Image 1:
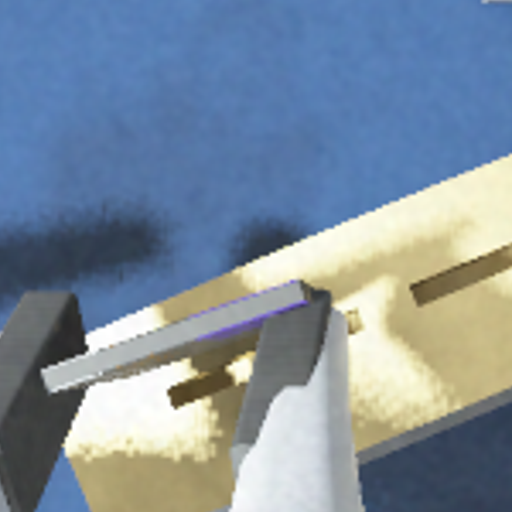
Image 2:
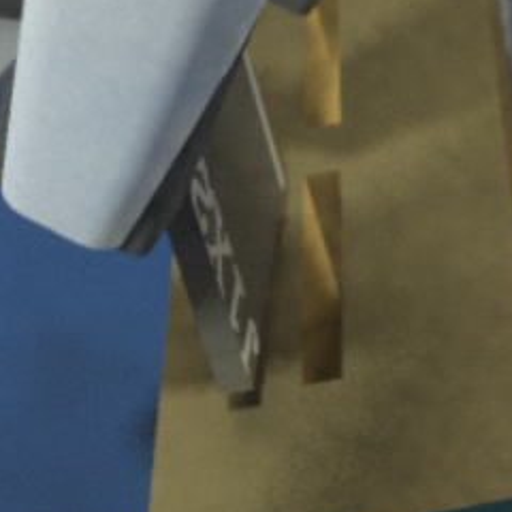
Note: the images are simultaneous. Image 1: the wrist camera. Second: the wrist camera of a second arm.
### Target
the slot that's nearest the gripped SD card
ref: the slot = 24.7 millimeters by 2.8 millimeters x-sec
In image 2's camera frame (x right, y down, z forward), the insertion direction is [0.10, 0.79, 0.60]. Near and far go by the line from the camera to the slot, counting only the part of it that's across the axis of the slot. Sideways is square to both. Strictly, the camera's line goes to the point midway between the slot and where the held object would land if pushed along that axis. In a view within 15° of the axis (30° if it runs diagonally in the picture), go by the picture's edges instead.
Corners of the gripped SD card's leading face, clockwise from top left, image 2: (256, 187), (284, 183), (253, 391), (221, 396)
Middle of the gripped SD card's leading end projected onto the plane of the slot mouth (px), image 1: (227, 335)
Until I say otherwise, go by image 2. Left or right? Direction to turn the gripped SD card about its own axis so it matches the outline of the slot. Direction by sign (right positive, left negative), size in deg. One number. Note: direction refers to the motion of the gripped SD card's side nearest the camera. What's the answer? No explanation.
4
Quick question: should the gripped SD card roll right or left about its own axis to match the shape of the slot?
Right
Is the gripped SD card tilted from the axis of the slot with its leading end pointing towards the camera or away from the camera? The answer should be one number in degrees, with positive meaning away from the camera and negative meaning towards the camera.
-1
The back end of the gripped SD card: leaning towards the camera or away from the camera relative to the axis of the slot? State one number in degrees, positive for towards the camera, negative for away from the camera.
-1
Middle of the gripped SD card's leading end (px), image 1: (224, 335)
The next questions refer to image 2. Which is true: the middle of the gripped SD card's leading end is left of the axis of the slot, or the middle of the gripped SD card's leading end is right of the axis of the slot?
Left
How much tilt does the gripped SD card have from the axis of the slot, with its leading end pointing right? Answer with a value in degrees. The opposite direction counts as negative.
-1
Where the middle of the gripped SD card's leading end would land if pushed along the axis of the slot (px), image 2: (262, 306)
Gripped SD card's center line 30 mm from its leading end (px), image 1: (174, 336)
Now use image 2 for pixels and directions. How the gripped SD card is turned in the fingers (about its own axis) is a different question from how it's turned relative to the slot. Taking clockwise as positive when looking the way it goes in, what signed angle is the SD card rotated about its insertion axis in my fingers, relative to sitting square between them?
-19°
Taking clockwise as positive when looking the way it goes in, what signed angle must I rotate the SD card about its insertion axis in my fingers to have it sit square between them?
19°
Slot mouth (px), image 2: (322, 270)
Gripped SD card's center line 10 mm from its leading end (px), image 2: (219, 165)
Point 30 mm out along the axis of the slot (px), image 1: (217, 367)
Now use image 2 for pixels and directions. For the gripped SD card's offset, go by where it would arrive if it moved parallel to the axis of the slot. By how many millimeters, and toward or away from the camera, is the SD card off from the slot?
2.0 mm toward the camera.
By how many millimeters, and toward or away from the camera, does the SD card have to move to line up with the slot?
2.0 mm away from the camera.
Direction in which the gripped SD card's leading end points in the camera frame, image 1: [-0.06, -0.01, 1.00]
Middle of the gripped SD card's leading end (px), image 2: (254, 282)
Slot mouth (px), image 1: (263, 359)
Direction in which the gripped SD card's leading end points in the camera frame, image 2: [0.10, 0.81, 0.58]
